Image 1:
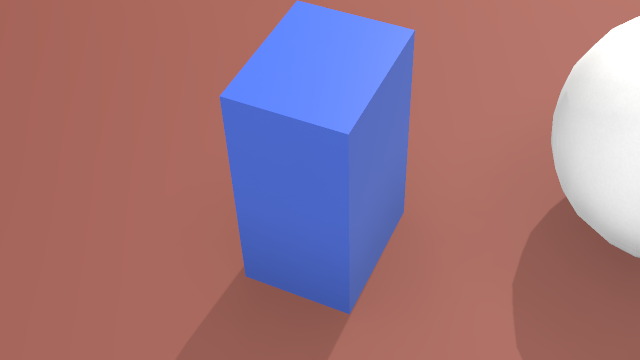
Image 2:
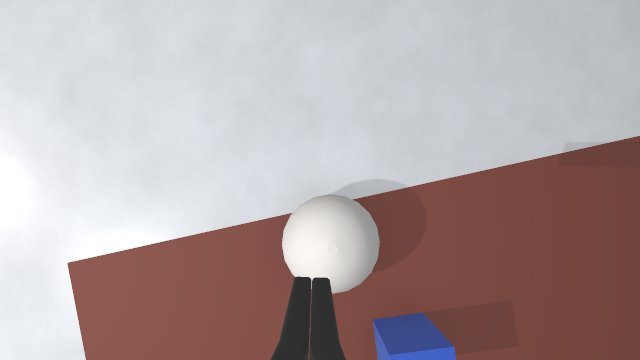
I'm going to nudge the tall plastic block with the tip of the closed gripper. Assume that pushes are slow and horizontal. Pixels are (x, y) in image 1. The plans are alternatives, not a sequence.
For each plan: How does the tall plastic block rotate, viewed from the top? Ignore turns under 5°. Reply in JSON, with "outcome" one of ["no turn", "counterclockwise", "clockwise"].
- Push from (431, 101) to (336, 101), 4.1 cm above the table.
{"outcome": "counterclockwise"}
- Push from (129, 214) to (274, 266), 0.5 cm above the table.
{"outcome": "counterclockwise"}
